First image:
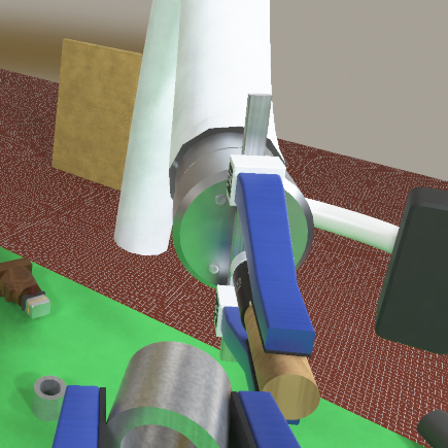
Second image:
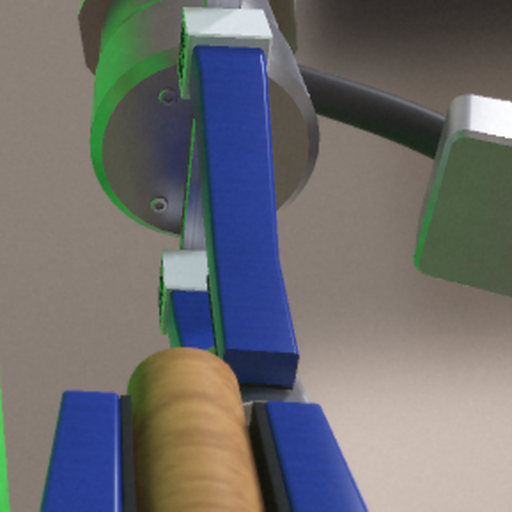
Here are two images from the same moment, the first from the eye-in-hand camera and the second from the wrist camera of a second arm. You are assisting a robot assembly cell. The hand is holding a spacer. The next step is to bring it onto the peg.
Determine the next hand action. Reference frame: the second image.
Tilt the spacer's tail end 3 degrees right and 8 degrees toward the camera, pivoting on its leading end. Move the spacer 0.9 cm left and 3.4 cm toward the camera. Then slide it straight on.

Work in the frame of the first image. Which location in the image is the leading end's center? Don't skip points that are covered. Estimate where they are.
[177, 385]

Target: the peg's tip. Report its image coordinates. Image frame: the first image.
[290, 397]

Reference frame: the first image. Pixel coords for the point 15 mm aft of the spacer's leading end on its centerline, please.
[166, 435]

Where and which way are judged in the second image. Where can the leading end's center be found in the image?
[260, 467]

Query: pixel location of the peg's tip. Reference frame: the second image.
[182, 393]

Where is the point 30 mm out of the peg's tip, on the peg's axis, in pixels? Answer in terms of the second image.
[167, 272]

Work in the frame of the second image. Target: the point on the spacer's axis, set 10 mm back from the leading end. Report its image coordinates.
[249, 432]

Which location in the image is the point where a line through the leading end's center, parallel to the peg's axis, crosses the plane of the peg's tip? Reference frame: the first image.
[177, 331]

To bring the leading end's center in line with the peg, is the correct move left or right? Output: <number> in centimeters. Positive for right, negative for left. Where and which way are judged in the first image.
2.6

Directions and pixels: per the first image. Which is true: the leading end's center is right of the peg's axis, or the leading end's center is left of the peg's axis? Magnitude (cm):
Left, 2.6 cm
